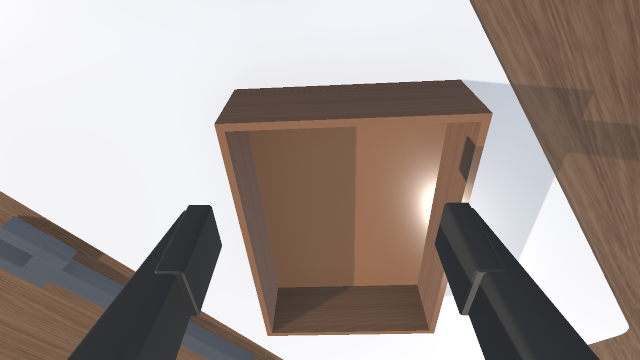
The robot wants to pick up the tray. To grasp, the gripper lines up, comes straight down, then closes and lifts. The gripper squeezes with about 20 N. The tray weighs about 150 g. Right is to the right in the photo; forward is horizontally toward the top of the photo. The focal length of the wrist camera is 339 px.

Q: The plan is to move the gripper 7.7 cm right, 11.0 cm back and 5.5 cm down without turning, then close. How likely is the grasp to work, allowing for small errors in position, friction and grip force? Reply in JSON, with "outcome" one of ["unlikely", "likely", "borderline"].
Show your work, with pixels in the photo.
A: Open fingertips: [384, 292] and [499, 292]
Their height above the table: 4.7 cm
Way in: clear.
Between the pads: nothing. They close 0.2 cm short of it.
Answer: {"outcome": "unlikely"}

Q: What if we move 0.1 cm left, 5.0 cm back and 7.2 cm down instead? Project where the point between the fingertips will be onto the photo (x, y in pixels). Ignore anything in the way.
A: [323, 203]

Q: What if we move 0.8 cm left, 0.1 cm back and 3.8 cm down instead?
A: [307, 165]

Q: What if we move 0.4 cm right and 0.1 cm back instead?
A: [339, 228]

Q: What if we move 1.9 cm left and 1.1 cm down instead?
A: [275, 204]
